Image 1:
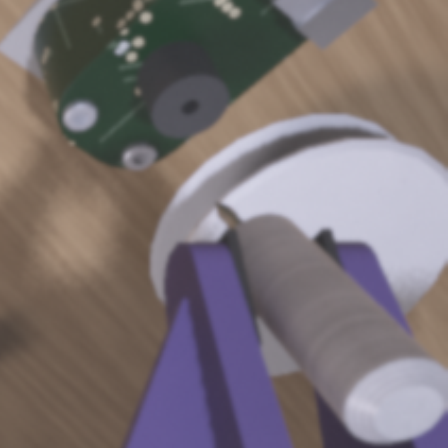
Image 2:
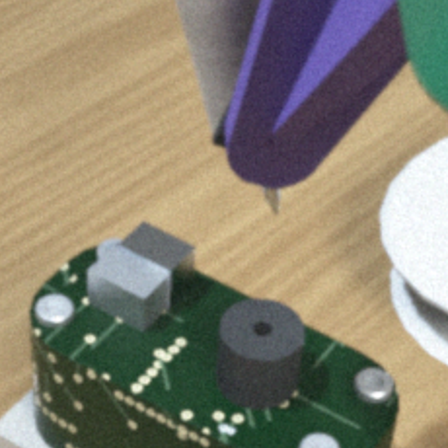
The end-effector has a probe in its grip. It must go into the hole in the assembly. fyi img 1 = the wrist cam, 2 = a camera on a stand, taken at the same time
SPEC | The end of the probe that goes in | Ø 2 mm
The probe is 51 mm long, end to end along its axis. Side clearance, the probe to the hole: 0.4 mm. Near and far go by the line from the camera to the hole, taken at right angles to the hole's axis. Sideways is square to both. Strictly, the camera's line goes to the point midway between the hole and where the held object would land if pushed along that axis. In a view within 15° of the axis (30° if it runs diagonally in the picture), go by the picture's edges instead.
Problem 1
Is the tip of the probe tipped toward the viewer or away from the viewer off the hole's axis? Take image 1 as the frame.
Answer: Away
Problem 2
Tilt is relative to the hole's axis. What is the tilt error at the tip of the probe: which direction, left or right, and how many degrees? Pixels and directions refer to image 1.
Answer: Left, 9°
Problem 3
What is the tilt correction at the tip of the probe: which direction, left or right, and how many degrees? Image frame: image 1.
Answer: Right, 9°
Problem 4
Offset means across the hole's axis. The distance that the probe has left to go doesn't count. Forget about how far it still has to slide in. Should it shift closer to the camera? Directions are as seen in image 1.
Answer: No
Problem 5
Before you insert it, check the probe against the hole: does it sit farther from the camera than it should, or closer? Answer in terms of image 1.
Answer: Closer
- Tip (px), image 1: x=216, y=202
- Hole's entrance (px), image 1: x=190, y=107
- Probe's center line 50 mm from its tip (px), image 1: x=401, y=405
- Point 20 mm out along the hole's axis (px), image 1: x=228, y=185
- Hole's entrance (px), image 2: x=262, y=328
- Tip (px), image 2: x=277, y=214
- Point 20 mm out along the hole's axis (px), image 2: x=274, y=221
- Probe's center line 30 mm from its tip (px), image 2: x=229, y=19
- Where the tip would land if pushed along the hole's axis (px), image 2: x=262, y=345
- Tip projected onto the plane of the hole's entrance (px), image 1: x=170, y=106
